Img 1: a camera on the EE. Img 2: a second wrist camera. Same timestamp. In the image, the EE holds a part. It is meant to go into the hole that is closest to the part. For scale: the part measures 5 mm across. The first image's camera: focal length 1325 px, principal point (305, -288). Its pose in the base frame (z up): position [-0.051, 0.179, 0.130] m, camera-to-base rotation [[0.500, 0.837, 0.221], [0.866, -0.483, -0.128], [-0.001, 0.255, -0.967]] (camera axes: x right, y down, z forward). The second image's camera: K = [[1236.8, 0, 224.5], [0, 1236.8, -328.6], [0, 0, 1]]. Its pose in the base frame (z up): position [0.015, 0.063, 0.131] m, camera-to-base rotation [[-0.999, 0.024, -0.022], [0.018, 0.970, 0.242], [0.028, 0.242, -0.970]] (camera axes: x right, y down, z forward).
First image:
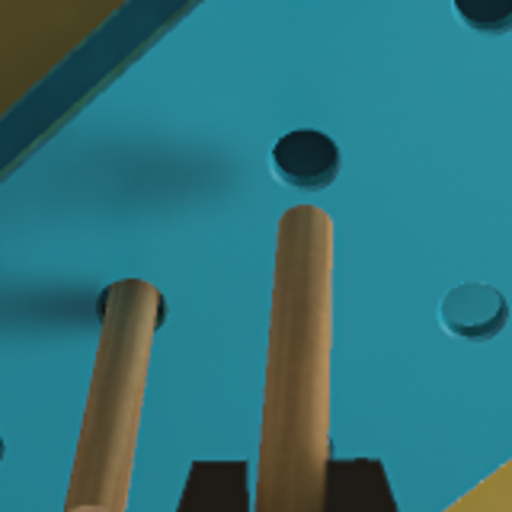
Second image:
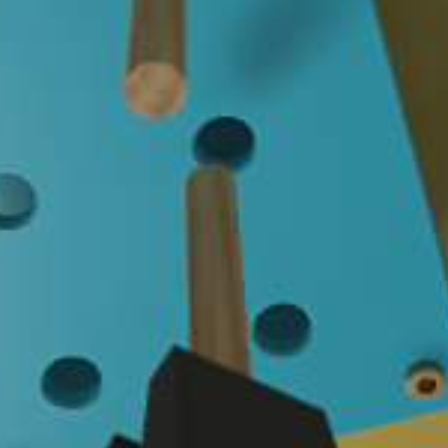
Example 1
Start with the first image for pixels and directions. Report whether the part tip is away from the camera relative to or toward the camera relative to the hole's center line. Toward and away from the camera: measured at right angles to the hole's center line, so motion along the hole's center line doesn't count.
away

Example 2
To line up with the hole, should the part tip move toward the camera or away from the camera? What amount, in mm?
toward, 1.9 mm

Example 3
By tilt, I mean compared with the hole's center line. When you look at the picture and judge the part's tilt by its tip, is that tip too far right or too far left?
The tip is too far right.

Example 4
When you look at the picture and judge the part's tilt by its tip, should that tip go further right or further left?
The tip should go further left.

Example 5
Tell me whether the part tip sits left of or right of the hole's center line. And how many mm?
right, 0.1 mm
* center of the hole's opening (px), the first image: (304, 160)
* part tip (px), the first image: (305, 228)
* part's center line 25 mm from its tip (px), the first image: (294, 445)
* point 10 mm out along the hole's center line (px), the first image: (304, 226)
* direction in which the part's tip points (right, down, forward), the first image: [0.03, -0.25, 0.97]
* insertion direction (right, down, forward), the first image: [0.00, -0.26, 0.97]
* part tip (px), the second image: (210, 186)
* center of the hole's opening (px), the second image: (225, 145)
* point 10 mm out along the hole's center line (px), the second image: (228, 208)
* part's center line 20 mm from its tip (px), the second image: (218, 336)
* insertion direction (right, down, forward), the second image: [-0.03, -0.24, 0.97]
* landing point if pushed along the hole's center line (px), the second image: (209, 138)
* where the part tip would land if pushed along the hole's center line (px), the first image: (305, 178)

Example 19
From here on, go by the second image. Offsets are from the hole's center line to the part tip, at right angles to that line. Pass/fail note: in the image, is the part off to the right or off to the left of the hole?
Off to the left
